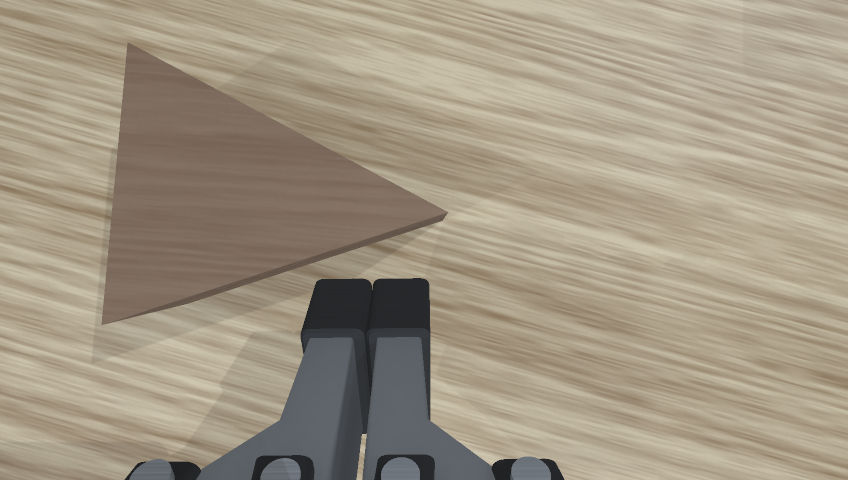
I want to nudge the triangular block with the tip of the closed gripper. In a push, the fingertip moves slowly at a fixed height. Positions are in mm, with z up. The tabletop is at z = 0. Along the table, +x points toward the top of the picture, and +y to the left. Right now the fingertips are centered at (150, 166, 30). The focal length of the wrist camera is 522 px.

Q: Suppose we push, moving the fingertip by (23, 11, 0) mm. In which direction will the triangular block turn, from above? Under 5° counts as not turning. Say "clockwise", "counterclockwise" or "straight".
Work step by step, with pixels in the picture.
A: The push goes from (375, 330) to (322, 212).
In the picture, it goes mostly up.
The center of mass is at (256, 200). Projected to the push's height, it's at (235, 195).
The push's line passes right of the center of mass.
Pushing up, right of the center of mass, turns it counterclockwise.
Answer: counterclockwise
